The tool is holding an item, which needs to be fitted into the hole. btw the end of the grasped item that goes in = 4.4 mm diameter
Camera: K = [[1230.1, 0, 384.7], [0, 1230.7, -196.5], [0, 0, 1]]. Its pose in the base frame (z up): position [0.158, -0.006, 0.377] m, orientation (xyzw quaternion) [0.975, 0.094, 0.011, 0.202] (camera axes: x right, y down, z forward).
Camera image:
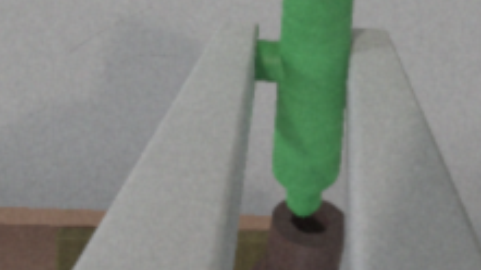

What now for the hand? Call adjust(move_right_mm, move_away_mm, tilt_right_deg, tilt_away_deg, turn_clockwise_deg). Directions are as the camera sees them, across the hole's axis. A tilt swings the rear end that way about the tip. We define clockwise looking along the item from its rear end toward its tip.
adjust(1.2, 1.1, 4, 19, 0)
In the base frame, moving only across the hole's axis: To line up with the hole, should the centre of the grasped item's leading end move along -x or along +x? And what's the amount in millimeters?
1.3 mm +x
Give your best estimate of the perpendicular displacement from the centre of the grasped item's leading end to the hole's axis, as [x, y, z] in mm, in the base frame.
[1.3, -0.1, -1.0]
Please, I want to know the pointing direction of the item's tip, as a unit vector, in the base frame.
[0.10, -0.96, -0.25]
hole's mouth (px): (310, 221)
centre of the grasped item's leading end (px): (303, 206)
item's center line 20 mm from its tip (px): (310, 104)
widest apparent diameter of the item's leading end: 22 px
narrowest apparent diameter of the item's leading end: 19 px
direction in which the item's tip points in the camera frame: [-0.08, 0.79, 0.61]
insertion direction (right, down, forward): [-0.19, 0.93, 0.32]
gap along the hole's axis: 2.8 mm
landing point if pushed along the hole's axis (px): (299, 224)
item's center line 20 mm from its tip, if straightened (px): (331, 69)
